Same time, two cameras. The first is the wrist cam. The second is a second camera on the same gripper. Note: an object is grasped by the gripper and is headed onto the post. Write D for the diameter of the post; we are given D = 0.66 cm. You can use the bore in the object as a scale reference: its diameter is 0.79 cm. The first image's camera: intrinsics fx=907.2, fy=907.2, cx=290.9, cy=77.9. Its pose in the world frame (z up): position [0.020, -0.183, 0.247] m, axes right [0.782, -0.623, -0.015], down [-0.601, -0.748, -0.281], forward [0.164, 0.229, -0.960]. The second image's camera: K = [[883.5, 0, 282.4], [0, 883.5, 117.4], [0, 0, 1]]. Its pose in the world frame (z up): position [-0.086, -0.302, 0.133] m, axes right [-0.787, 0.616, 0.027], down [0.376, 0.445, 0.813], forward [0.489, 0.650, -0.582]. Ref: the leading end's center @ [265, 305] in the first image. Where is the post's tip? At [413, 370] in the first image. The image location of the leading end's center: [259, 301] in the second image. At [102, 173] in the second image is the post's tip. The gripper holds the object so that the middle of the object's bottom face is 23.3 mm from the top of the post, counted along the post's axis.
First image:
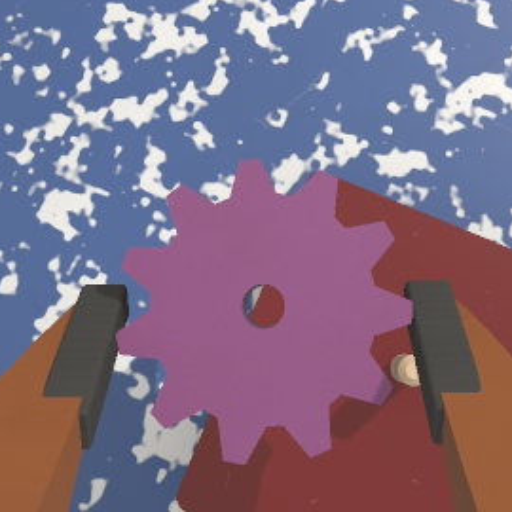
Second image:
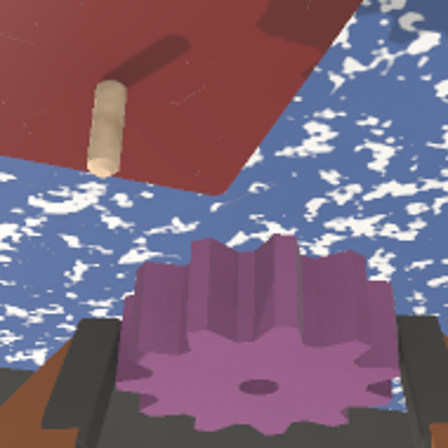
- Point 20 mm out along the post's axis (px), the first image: [425, 373]
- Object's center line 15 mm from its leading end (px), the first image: [263, 306]
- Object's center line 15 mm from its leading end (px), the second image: [259, 373]
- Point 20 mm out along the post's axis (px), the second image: [92, 261]
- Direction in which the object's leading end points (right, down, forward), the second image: [-0.01, -0.79, 0.62]
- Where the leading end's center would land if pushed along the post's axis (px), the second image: [258, 202]
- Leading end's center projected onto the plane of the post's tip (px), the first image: [270, 309]

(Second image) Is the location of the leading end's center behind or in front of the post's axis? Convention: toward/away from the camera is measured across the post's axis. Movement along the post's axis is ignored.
Behind

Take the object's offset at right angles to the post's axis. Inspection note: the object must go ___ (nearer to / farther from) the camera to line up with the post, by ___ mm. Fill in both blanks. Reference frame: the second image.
Nearer to, 10 mm

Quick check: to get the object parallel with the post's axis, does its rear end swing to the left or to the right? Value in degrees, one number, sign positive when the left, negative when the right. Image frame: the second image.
-1

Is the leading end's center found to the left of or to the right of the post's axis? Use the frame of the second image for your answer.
Right

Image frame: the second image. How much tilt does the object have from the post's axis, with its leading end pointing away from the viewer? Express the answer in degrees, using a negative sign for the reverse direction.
2

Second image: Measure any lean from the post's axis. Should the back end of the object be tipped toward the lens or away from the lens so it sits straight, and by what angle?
Away from the lens, 2°

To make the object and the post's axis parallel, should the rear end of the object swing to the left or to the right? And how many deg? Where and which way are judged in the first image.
Left, 1°
